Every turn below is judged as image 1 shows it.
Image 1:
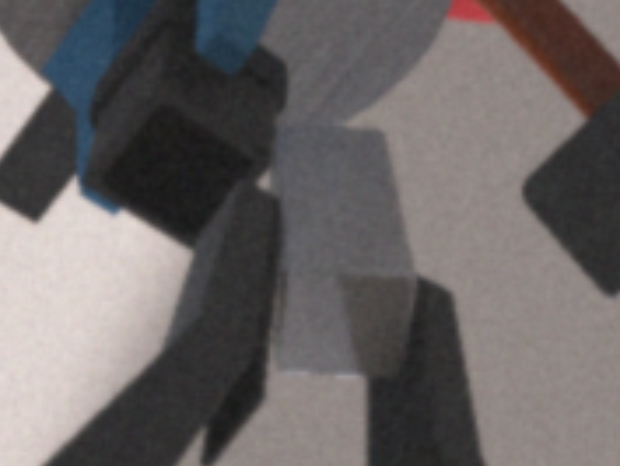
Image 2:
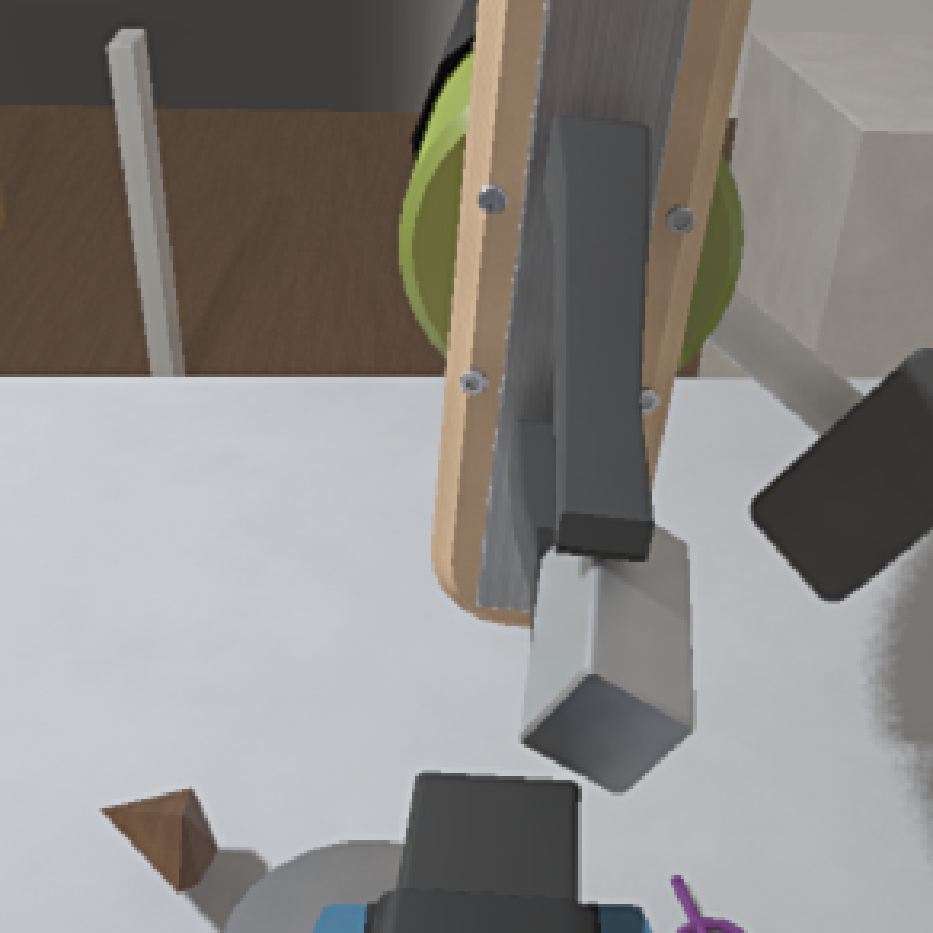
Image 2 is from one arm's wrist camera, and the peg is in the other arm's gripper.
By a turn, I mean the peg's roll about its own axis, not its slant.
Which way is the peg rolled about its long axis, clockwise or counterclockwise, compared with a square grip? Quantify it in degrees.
Counterclockwise, 27 degrees

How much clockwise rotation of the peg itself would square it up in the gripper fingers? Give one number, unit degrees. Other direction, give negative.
+27
